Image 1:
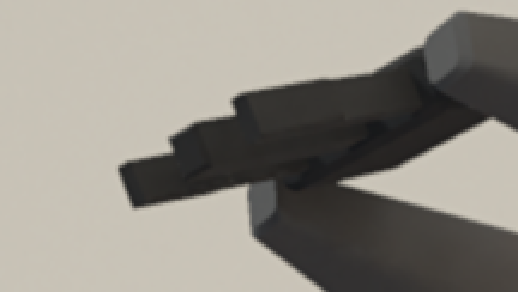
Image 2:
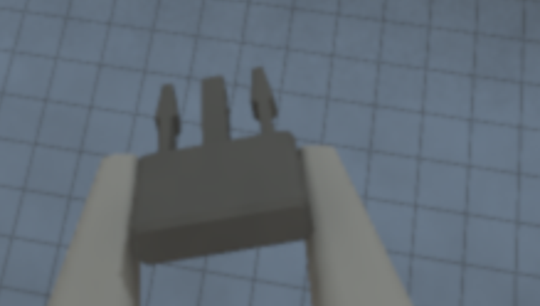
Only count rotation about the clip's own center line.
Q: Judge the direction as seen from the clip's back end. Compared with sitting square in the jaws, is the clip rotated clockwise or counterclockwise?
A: counterclockwise

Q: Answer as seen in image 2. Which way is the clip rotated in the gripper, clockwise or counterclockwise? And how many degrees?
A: counterclockwise, 9 deg
